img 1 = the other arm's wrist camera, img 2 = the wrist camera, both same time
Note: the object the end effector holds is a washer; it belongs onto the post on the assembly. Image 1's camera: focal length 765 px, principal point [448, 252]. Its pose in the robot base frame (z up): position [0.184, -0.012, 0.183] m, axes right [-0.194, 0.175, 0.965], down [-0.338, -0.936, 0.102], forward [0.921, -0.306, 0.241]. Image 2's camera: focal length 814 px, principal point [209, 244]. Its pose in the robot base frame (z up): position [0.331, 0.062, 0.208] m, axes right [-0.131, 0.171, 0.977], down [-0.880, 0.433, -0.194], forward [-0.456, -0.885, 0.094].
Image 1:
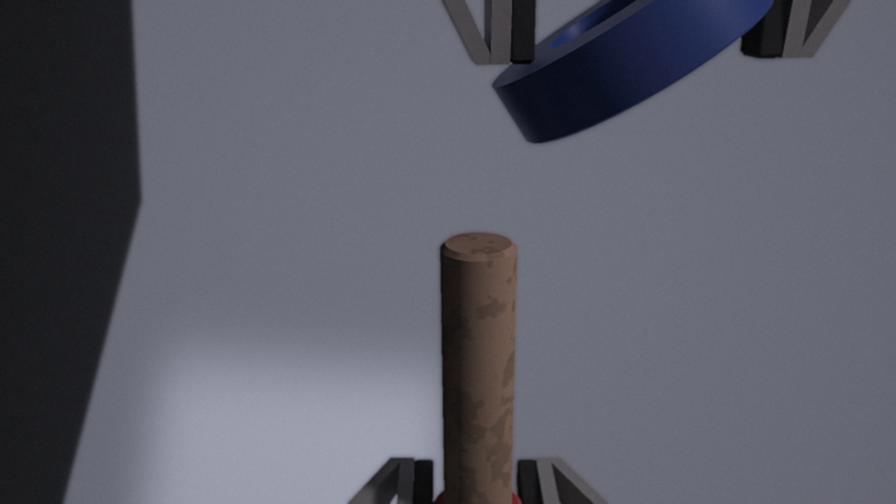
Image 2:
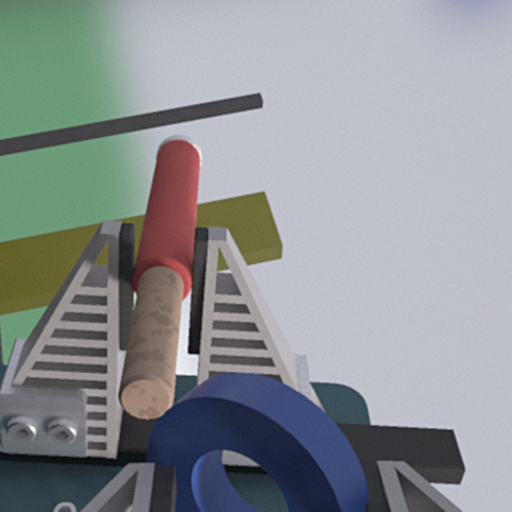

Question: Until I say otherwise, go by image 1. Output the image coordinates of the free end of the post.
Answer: [478, 242]

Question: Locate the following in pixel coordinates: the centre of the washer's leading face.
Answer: [642, 68]

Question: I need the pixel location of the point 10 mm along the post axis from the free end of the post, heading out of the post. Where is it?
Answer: [478, 148]

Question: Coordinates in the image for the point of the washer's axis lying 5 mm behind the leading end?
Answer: [618, 25]

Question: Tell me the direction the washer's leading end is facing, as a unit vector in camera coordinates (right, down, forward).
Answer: [0.55, 0.80, 0.25]

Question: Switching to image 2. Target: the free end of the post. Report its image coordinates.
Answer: [145, 399]

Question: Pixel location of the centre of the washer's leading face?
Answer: [267, 470]

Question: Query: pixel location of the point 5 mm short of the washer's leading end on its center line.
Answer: [246, 492]

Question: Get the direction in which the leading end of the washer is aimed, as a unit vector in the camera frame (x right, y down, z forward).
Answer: [0.55, -0.31, 0.77]

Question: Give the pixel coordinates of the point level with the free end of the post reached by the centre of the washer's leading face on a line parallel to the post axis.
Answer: [261, 386]

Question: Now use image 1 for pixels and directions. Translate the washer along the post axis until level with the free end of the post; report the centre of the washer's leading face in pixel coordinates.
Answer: [630, 229]

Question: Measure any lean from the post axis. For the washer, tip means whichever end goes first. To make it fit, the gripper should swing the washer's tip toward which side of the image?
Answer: Left

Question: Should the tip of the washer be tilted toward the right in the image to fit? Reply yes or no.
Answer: no

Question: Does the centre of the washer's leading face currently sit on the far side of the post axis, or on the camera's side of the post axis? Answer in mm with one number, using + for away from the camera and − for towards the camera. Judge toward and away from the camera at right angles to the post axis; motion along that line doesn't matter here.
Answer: +6.0

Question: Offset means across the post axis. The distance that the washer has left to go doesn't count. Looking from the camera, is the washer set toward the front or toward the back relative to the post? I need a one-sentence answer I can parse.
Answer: It is set toward the back.

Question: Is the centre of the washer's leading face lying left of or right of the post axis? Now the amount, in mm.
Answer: Right, 16.0 mm
